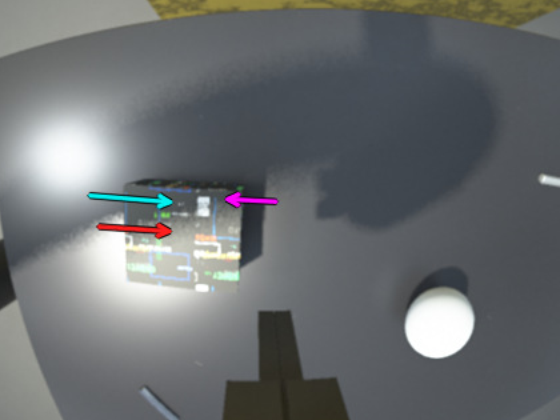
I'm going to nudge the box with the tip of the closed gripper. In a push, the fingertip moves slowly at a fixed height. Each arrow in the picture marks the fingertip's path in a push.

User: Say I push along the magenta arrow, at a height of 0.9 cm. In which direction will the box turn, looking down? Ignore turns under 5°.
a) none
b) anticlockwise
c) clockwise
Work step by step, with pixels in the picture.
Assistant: The push goes from (275, 201) to (227, 199).
In the picture, it goes mostly left.
The center of mass is at (186, 231). Projected to the push's height, it's at (190, 227).
The push's line passes above the center of mass.
Pushing left, above the center of mass, turns it counterclockwise.
Answer: b
